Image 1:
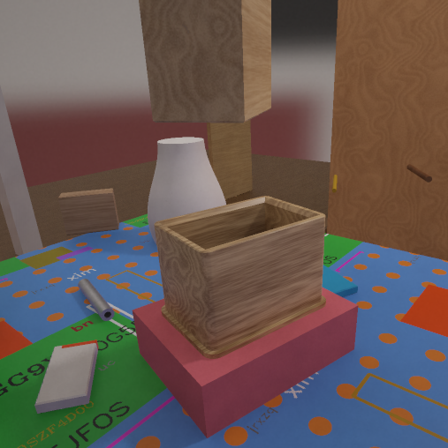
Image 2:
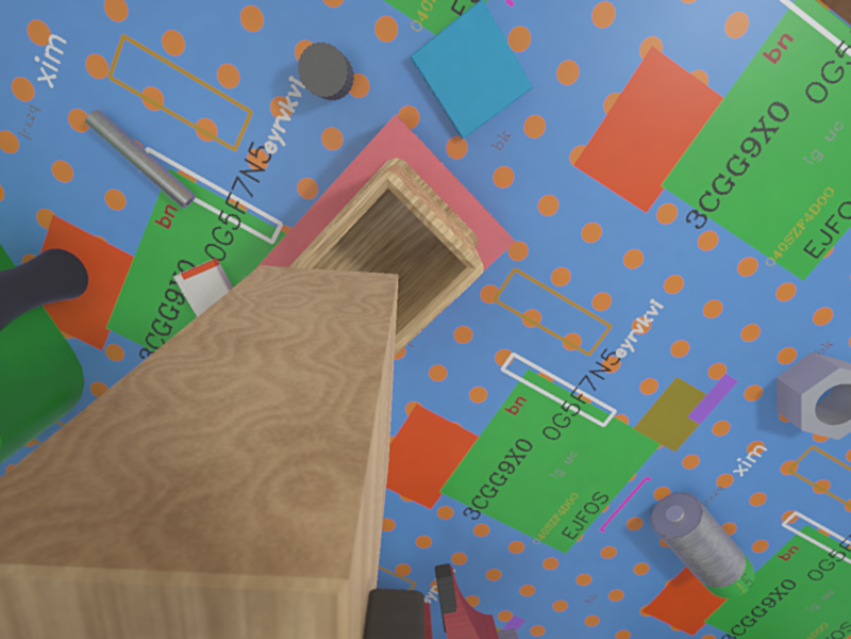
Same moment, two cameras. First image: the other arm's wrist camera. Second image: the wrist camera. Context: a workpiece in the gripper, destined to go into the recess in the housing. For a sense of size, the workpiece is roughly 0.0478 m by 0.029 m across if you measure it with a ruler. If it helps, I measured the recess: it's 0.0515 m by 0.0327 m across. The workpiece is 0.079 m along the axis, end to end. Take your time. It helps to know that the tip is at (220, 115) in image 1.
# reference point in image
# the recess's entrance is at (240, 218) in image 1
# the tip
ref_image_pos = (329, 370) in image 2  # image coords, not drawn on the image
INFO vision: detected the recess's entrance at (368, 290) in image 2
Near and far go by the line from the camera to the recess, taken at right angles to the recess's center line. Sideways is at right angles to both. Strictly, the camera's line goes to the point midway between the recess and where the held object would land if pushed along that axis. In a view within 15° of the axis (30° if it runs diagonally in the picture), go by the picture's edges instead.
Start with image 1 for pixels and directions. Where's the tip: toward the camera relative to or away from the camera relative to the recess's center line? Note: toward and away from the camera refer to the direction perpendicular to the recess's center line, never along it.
Toward
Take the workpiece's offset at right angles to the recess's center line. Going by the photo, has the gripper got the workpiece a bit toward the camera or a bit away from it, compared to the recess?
A bit toward the camera, 6 mm.
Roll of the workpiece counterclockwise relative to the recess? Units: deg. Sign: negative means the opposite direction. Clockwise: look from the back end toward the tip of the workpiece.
41
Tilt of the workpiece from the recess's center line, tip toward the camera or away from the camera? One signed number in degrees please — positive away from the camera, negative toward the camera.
1
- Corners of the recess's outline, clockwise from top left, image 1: (165, 222), (264, 198), (313, 214), (207, 246)
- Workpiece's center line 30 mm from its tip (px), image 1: (215, 17)
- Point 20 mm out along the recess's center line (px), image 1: (238, 170)
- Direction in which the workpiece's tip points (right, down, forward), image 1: [0.02, 0.91, 0.41]
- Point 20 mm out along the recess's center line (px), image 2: (359, 311)
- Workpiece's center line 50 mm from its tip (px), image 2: (266, 534)
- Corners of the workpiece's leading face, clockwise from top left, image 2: (264, 267), (395, 276), (386, 459), (272, 453)
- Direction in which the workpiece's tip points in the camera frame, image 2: [-0.01, -0.35, 0.94]
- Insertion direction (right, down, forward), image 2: [0.00, -0.34, 0.94]
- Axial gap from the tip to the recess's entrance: 41 mm
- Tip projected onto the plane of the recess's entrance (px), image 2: (354, 312)
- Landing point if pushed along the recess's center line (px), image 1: (226, 224)
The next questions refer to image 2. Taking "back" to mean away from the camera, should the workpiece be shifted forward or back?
forward
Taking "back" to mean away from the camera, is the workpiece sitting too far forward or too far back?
too far back
